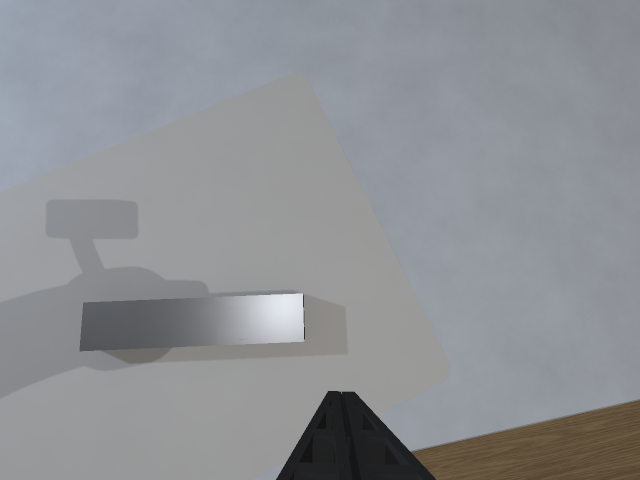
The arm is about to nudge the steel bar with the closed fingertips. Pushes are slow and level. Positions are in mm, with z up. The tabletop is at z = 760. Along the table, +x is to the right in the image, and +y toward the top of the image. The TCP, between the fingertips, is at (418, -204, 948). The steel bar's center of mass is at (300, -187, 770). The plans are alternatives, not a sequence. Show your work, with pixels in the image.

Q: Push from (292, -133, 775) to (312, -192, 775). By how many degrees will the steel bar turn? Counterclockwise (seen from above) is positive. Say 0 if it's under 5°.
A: Center of mass: (197, 321)
Path: (190, 261) to (208, 326)
Looking along the push, its line passes 10 mm left of the center of mass.
Pushing on the left turns it clockwise.
Answer: -13

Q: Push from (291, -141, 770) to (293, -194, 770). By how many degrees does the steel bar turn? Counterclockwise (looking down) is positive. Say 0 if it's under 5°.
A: Center of mass: (197, 321)
Path: (190, 270) to (188, 329)
Looking along the push, its line passes 7 mm right of the center of mass.
Pushing on the right turns it counterclockwise.
Answer: 7

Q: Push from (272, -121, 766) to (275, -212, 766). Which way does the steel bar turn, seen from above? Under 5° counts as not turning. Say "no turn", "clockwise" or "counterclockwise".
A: Center of mass: (197, 321)
Path: (173, 249) to (170, 348)
Looking along the push, its line passes 25 mm right of the center of mass.
Pushing on the right turns it counterclockwise.
Answer: counterclockwise

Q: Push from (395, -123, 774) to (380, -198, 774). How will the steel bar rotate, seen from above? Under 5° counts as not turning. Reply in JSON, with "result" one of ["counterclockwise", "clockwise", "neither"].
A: Center of mass: (197, 321)
Path: (302, 250) to (284, 334)
Looking along the push, its line passes 80 mm left of the center of mass.
Pushing on the left turns it clockwise.
Answer: {"result": "clockwise"}

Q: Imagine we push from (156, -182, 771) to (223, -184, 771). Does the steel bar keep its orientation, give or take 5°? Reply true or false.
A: Center of mass: (197, 321)
Path: (37, 315) to (112, 318)
The line of the push goes through the center of mass.
That leaves almost no lever to turn it.
Answer: true
